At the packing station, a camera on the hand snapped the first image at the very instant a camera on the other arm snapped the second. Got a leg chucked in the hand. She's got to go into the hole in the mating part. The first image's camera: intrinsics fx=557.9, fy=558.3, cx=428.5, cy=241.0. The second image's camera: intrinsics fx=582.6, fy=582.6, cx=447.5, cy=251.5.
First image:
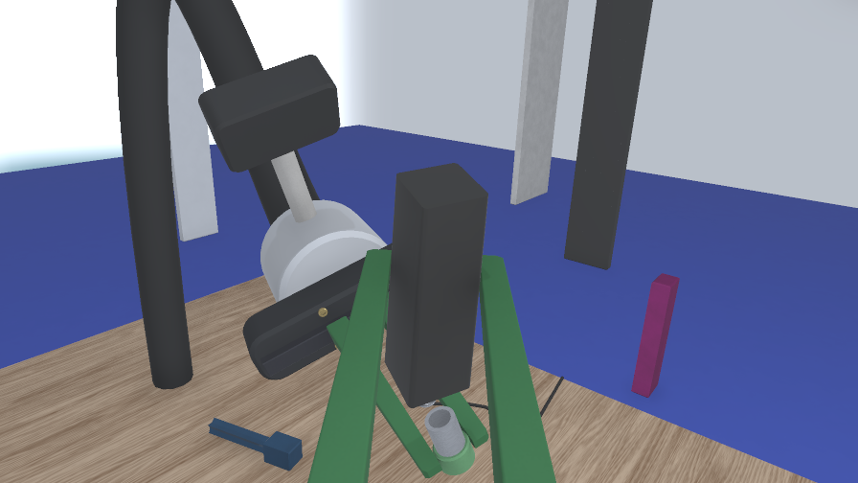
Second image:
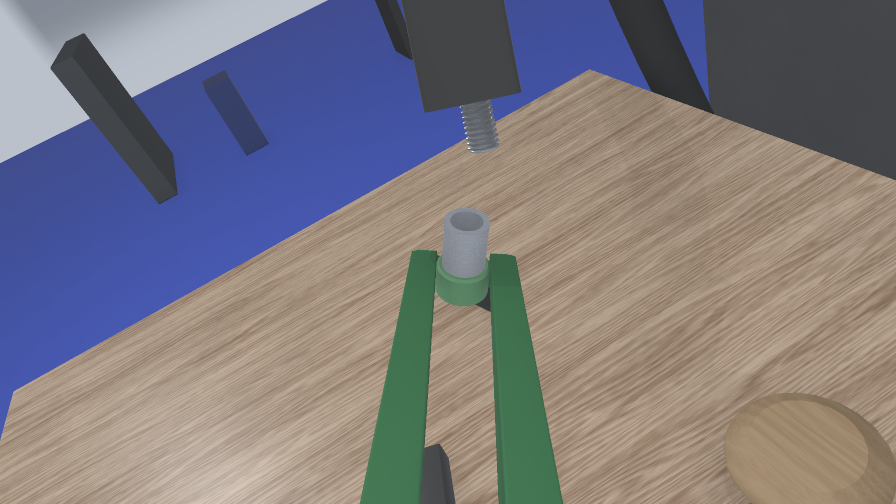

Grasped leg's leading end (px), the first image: [424, 398]
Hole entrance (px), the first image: [439, 418]
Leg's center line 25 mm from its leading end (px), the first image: [428, 348]
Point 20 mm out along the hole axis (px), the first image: [423, 380]
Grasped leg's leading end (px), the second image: [484, 148]
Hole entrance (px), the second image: [466, 221]
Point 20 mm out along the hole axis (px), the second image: [472, 152]
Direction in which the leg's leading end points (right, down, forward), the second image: [0.22, 0.89, 0.40]
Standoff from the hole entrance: 17.9 mm
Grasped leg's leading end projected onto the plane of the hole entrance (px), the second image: [478, 208]
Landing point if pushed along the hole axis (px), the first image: [439, 433]
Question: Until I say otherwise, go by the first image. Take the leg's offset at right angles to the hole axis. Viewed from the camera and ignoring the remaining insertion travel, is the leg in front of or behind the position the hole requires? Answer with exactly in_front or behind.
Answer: in_front
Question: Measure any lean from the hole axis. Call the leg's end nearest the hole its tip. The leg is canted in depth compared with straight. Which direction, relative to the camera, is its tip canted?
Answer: Away from the camera
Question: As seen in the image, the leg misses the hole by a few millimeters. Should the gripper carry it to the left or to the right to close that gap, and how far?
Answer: To the right, 2.1 mm
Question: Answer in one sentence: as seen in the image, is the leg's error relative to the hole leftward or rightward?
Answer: Its error is leftward.
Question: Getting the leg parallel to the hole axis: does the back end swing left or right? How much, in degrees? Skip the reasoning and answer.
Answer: 17 deg left
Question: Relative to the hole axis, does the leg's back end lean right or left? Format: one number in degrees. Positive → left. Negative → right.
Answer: -17
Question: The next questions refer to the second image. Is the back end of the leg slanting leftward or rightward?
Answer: It slants leftward.
